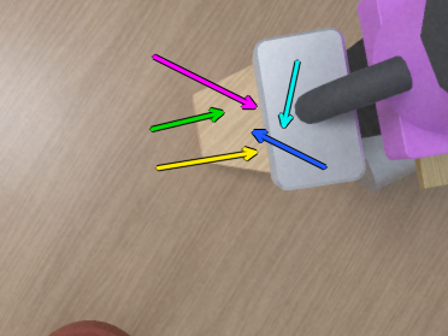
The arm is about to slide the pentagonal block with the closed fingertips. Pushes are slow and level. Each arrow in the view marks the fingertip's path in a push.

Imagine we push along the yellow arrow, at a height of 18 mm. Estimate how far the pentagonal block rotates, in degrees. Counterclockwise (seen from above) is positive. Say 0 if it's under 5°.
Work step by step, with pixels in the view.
The push goes from [158, 168] to [254, 152].
In the view, it goes mostly right.
The center of mass is at [242, 123].
The push's line passes below the center of mass.
Pushing right, below the center of mass, turns it counterclockwise.
Answer: 27
